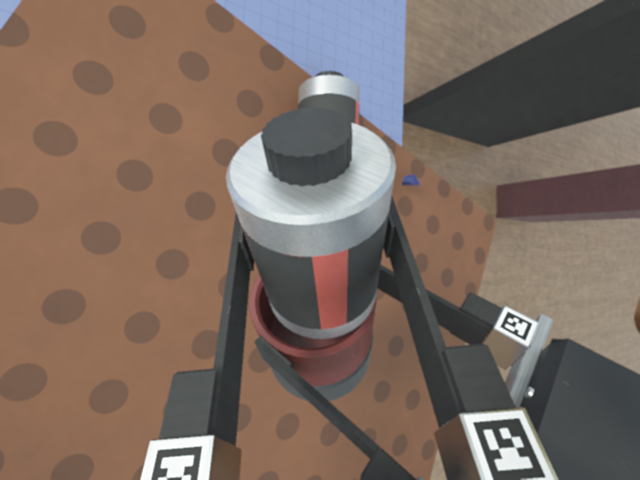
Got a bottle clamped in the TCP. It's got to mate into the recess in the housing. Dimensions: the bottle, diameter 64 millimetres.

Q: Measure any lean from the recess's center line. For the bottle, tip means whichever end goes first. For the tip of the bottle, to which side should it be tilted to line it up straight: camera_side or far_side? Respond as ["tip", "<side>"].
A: ["tip", "camera_side"]
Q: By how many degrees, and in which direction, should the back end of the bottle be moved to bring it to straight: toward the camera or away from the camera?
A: 2.1°, away from the camera
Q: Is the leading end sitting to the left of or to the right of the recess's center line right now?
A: right
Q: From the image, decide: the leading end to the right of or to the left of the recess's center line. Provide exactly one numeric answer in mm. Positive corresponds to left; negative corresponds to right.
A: -6.5
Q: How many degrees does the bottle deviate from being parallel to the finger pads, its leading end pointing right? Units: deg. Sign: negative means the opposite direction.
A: 0.0
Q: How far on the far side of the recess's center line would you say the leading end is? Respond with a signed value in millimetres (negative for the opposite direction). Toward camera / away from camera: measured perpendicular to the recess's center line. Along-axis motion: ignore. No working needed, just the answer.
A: 1.0
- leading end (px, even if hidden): [322, 288]
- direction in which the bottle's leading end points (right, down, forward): [0.08, 0.66, 0.75]
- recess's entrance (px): [311, 293]
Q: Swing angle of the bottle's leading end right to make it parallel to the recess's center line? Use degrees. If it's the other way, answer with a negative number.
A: -0.3
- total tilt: 2.1 degrees
